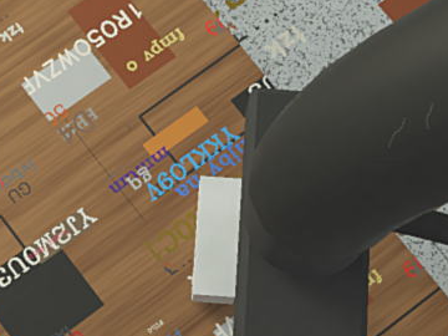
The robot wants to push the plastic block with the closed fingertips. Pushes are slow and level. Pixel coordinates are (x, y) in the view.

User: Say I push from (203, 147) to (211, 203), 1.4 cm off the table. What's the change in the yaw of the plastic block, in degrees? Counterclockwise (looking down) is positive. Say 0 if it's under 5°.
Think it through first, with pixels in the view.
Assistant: In the view, it goes mostly down.
The center of mass is at (216, 240).
The push's line passes through the center of mass.
Pushing down, through the center of mass, slides it with almost no turn.
Answer: 0
